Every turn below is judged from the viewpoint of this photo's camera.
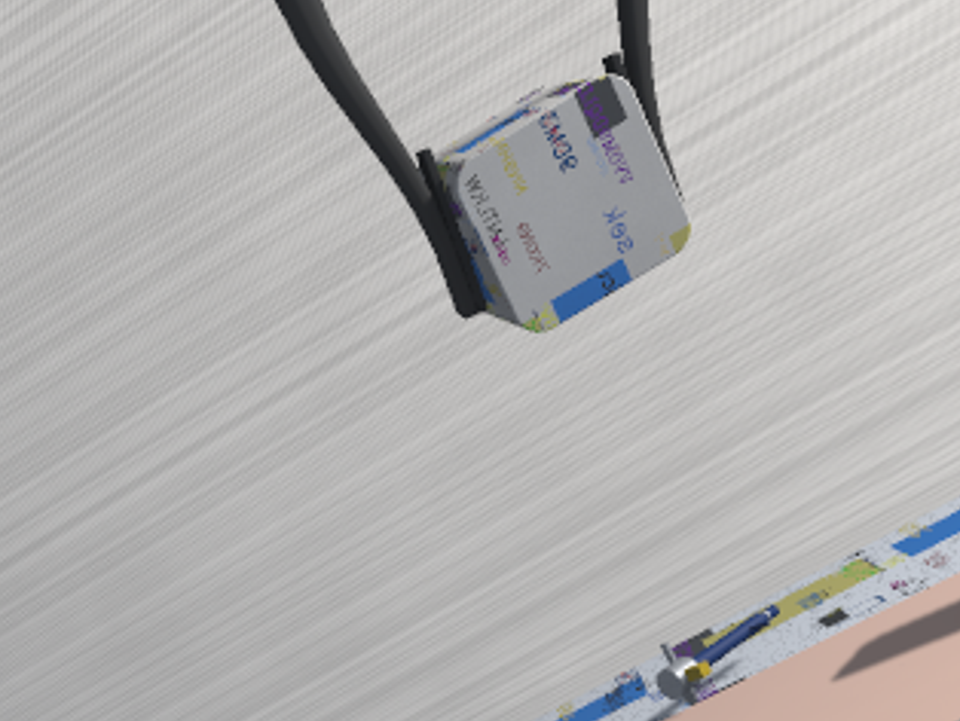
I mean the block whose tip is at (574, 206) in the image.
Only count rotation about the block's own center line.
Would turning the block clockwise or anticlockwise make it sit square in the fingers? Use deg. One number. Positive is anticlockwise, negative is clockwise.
-6.0
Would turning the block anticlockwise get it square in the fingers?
No
